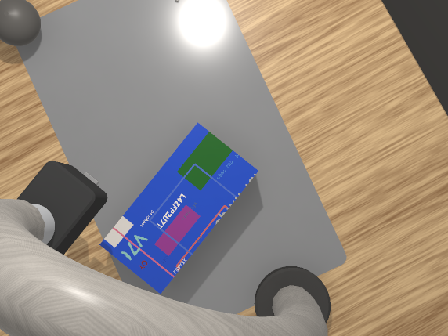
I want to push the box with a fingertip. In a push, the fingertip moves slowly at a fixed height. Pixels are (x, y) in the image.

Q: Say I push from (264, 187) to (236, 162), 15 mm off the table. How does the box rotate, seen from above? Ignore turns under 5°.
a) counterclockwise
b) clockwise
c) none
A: a
